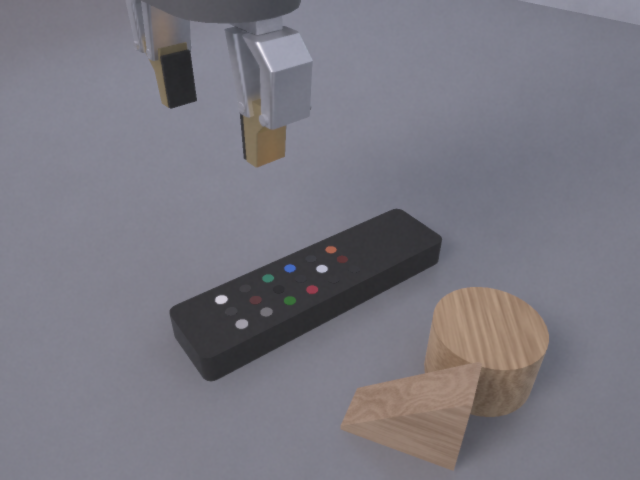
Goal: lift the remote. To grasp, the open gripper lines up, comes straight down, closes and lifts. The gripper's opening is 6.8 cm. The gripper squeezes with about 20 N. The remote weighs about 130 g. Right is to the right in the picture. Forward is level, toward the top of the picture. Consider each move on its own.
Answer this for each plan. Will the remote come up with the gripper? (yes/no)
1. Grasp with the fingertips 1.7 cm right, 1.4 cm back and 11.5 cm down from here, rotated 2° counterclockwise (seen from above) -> yes
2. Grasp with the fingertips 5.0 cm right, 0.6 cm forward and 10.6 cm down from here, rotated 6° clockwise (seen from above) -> yes
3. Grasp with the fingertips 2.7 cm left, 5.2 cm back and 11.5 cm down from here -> no
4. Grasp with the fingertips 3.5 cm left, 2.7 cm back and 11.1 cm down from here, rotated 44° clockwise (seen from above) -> no
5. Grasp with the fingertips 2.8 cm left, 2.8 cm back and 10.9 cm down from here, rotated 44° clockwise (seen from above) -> no
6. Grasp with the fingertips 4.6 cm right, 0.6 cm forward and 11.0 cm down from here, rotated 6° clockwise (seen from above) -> yes
